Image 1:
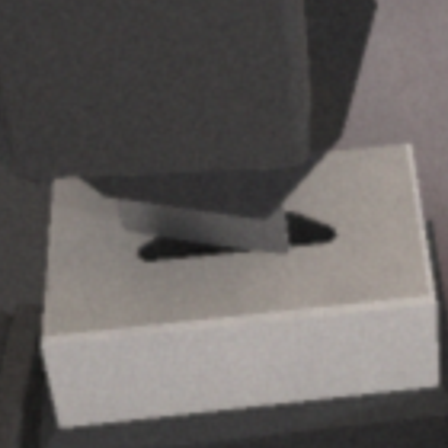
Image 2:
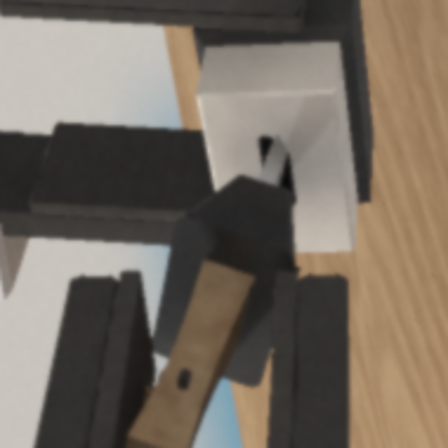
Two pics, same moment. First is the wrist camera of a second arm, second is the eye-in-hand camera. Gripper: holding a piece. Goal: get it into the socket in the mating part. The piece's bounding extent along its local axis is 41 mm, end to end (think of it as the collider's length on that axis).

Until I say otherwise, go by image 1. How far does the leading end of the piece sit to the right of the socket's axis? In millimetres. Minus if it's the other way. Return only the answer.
-2
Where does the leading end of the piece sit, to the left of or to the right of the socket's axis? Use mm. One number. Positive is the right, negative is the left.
-2
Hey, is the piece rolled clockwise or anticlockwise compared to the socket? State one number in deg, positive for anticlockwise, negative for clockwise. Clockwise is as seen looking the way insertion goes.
-17.4
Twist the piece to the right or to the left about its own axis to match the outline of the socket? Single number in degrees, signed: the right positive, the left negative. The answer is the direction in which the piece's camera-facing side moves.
17.4
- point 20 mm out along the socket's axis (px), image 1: [208, 3]
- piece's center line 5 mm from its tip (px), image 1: [200, 190]
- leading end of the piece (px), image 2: [275, 169]
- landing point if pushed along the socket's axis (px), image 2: [275, 166]
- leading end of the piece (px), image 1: [208, 233]
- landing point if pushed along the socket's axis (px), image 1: [209, 238]
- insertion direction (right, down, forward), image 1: [0.01, 0.80, 0.60]
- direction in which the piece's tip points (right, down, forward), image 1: [0.00, 0.67, 0.74]
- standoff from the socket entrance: 1 mm
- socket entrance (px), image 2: [278, 178]
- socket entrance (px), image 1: [237, 234]
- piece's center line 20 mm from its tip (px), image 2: [220, 304]
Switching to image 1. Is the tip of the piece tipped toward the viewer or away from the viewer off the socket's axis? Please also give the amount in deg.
10.9° away
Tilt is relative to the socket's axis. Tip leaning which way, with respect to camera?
Away from the camera.
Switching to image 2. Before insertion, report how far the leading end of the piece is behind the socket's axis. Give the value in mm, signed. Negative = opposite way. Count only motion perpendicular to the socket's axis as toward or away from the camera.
-2
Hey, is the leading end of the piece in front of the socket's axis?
yes
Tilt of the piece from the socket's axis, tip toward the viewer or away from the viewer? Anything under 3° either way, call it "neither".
neither
